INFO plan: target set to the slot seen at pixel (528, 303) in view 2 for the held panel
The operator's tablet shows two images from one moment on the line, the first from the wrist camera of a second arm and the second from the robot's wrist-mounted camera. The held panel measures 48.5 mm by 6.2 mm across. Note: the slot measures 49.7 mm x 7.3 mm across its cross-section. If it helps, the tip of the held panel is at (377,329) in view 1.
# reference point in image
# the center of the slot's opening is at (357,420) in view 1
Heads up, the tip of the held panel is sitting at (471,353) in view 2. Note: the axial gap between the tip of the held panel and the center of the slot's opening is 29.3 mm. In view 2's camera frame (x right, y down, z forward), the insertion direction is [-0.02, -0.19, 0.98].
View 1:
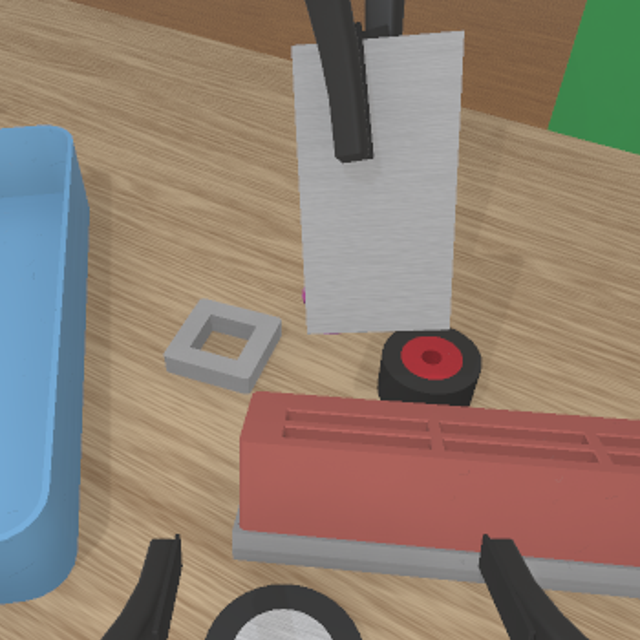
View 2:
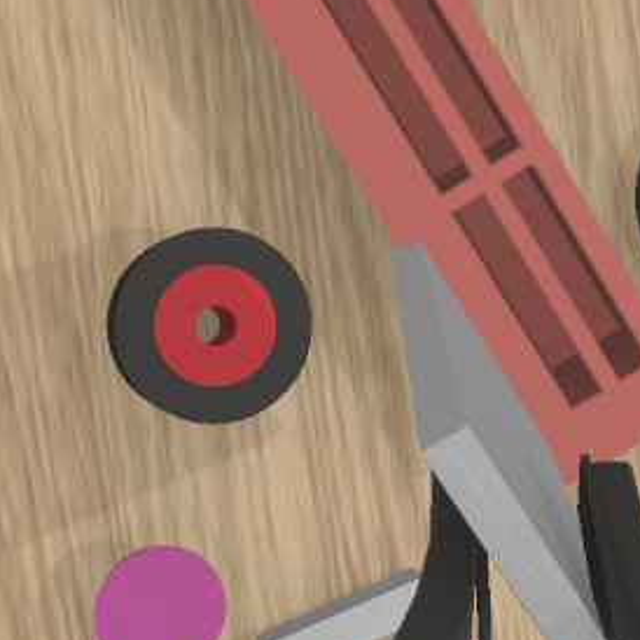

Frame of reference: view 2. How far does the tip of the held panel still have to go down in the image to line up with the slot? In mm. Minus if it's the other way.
-3.6
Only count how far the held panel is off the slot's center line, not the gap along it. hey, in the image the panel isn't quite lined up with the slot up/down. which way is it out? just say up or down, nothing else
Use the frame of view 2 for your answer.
down
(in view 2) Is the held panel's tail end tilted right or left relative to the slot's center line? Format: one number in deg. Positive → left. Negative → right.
-3
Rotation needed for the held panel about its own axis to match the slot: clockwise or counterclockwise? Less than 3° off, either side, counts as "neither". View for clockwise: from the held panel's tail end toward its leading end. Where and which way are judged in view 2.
neither
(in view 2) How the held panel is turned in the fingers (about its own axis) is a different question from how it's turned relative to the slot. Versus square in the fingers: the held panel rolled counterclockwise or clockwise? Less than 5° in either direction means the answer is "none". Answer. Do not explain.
counterclockwise
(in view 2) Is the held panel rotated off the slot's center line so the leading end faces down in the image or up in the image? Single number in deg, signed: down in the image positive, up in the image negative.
-6
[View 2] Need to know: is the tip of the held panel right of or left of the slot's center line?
left
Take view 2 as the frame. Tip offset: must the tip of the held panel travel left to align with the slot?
no
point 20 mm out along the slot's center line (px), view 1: (362,368)
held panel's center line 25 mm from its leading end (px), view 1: (377,257)
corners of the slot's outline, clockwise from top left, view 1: (288,409), (427,420), (429,430), (286,419)
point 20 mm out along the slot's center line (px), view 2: (538,323)
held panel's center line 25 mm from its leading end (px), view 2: (486,401)
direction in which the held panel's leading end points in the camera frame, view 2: [-0.07, -0.29, 0.96]
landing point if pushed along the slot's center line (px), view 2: (463,320)
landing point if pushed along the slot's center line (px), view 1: (368,403)
